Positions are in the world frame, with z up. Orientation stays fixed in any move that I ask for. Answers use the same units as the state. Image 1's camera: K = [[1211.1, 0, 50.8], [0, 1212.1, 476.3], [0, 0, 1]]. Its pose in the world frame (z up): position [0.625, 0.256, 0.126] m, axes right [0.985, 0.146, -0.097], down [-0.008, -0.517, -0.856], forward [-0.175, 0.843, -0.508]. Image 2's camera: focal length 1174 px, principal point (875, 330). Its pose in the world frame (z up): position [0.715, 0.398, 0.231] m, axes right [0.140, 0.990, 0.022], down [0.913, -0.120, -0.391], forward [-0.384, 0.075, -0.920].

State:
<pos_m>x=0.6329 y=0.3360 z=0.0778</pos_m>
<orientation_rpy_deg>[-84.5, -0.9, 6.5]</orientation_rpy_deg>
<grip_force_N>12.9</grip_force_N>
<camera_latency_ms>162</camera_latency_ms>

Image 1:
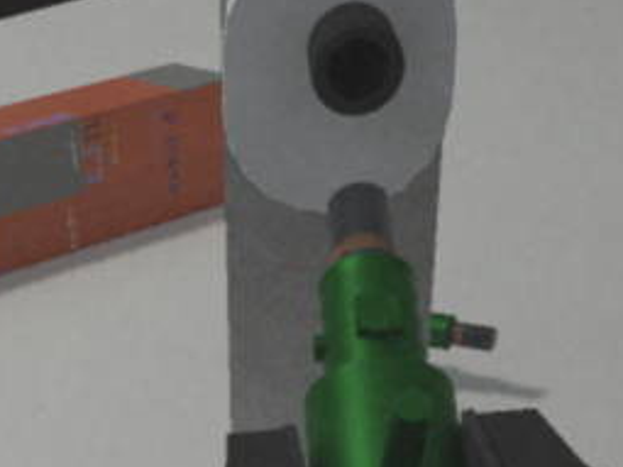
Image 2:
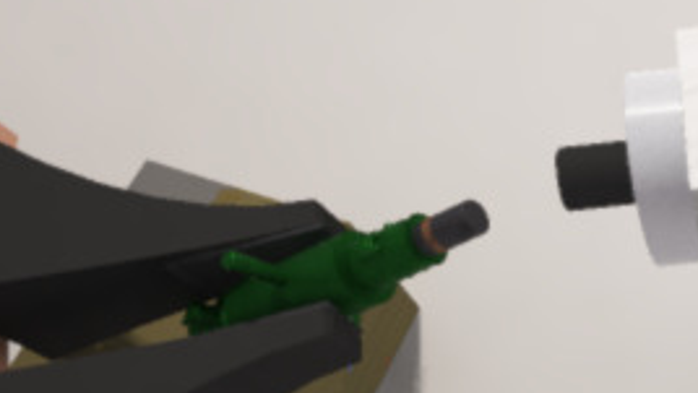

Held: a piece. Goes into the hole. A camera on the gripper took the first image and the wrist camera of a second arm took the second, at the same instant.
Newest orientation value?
[-84.5, -0.9, 6.5]
